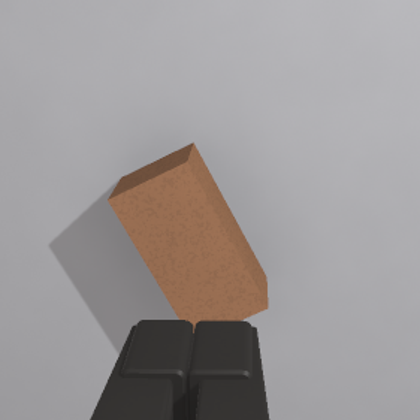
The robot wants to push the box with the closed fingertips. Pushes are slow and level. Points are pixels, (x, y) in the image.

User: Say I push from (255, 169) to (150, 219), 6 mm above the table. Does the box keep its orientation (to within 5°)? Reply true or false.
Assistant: false
